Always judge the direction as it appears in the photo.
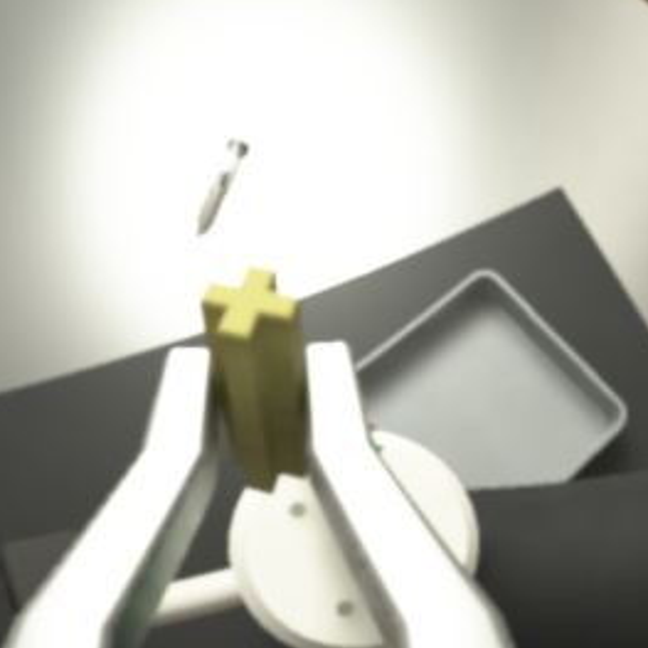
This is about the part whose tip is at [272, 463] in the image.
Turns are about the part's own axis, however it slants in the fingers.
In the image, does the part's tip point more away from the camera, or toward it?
Away
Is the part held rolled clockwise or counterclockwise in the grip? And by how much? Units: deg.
Clockwise, 17 degrees
